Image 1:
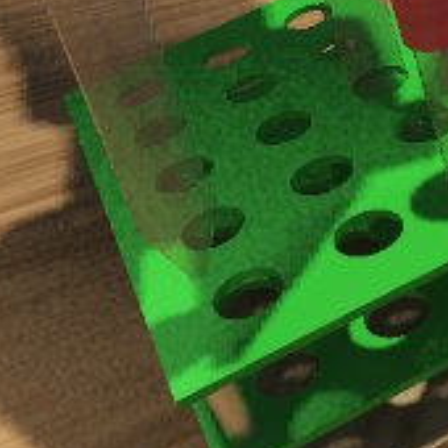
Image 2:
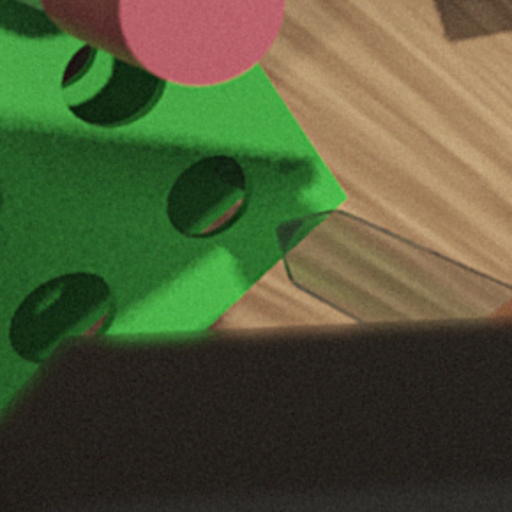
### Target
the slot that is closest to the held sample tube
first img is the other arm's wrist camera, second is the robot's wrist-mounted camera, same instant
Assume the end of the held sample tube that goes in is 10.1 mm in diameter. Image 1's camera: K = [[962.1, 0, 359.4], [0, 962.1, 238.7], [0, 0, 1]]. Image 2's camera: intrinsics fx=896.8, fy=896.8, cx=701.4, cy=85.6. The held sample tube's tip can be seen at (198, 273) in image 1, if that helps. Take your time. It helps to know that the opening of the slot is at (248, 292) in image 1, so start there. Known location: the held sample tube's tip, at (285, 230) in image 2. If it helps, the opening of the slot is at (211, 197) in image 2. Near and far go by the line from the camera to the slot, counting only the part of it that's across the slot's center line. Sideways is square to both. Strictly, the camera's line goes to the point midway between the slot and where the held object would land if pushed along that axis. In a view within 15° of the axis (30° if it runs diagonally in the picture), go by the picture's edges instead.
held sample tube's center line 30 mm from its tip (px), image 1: (122, 71)
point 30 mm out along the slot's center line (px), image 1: (163, 116)
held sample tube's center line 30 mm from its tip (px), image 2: (438, 308)
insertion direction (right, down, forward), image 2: [-0.83, -0.24, 0.51]
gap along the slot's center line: 0.008 m
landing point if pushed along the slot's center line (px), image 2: (247, 209)
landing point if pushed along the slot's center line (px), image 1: (221, 317)
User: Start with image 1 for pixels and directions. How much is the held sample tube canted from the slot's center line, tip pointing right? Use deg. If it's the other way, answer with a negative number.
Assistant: -5.3
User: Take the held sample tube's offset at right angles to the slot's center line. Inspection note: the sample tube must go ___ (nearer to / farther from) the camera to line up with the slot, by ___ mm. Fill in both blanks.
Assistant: Farther from, 2 mm
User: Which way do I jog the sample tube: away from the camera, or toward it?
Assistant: away
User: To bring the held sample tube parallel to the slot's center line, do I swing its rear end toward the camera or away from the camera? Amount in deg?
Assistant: toward, 0.7°
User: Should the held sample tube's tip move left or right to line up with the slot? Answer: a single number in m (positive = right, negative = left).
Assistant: 0.005
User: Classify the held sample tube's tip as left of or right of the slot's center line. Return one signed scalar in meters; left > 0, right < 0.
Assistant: 0.005
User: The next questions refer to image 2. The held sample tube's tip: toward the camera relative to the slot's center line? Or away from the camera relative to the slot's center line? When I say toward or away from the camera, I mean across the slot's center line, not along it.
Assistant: away
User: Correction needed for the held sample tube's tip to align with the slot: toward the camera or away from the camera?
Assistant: toward
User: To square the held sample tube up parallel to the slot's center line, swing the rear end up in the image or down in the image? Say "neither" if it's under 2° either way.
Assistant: neither
